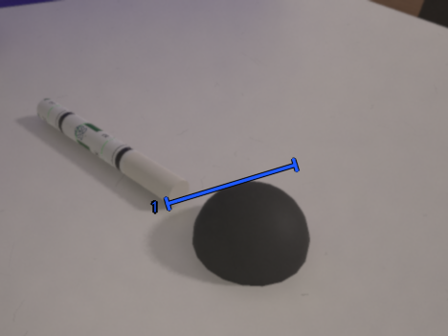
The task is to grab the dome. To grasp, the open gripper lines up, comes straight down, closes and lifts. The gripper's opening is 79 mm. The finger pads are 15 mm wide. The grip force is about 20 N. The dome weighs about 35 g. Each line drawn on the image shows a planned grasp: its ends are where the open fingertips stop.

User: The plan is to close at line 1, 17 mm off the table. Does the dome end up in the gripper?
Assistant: No.
